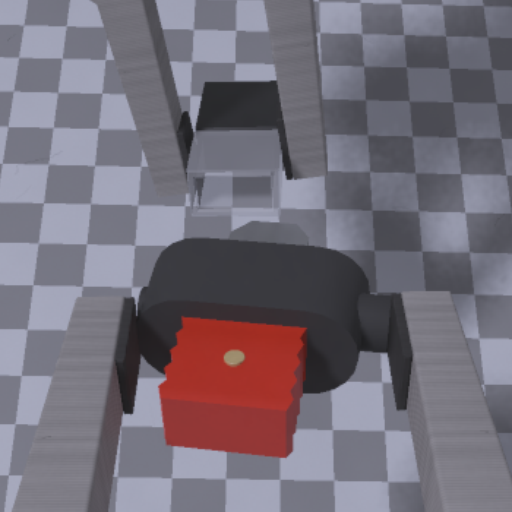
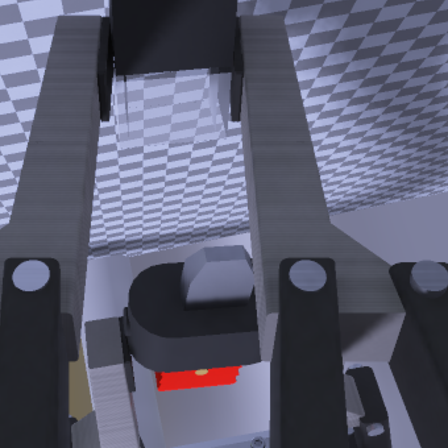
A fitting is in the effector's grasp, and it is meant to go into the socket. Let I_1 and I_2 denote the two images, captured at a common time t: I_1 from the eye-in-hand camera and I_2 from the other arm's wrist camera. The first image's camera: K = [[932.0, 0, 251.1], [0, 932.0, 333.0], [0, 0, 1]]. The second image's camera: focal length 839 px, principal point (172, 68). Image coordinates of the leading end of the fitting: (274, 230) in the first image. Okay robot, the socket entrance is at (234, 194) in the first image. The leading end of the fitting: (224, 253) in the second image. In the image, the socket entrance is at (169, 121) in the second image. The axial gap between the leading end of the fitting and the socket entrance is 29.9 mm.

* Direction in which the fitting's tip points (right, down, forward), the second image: [0.12, -0.72, -0.69]
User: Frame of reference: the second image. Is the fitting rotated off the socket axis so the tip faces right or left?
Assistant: Right
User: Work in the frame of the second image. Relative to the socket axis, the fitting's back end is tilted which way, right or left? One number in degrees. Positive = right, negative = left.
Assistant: -6
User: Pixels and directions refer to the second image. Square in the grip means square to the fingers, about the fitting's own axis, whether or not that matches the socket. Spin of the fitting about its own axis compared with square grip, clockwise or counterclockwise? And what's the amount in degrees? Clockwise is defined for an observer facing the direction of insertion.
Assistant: 0 deg
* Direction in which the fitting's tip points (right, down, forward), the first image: [0.16, -0.65, 0.74]
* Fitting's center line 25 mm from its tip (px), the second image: (207, 315)
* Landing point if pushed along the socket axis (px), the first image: (279, 149)
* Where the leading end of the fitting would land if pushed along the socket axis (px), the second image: (233, 160)
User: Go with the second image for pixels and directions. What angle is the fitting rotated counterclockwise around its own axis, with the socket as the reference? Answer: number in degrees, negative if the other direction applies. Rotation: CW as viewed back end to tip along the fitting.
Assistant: -1
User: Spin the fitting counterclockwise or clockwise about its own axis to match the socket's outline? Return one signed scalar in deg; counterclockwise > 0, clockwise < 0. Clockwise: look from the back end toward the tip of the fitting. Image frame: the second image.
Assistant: +1
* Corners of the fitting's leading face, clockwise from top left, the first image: (252, 220), (296, 223), (296, 239), (252, 236)
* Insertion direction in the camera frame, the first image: [0.05, -0.65, 0.76]
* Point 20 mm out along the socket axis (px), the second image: (169, 186)
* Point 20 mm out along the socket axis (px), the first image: (227, 247)
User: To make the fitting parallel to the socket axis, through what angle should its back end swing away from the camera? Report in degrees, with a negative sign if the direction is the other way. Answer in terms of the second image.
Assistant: +1
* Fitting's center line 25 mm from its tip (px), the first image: (252, 316)
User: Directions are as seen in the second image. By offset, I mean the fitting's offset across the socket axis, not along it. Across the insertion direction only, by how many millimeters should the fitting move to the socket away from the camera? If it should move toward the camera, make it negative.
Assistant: +9 mm
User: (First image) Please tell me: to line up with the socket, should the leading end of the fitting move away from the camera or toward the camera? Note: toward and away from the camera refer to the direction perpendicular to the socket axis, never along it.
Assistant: Away
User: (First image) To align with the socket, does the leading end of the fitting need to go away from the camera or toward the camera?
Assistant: Away
